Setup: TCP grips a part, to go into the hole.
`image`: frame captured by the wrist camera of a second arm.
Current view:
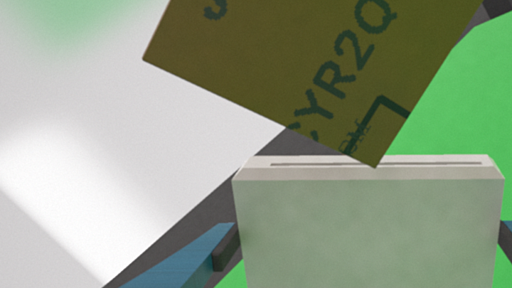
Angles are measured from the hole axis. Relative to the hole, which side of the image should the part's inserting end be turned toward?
Right
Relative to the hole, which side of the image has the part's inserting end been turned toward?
Left
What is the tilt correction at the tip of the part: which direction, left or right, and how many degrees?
Right, 33.5°
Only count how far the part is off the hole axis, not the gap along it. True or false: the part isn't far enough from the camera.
True
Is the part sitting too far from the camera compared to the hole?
No
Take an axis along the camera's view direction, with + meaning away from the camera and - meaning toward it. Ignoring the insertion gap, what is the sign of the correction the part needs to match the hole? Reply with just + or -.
+
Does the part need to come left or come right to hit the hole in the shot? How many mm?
Right, 21 mm
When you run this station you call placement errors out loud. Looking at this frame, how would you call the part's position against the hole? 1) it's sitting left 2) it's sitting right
1
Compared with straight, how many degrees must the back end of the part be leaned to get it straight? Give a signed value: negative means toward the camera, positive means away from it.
-7.8°
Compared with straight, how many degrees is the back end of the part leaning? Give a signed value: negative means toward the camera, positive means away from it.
+7.8°
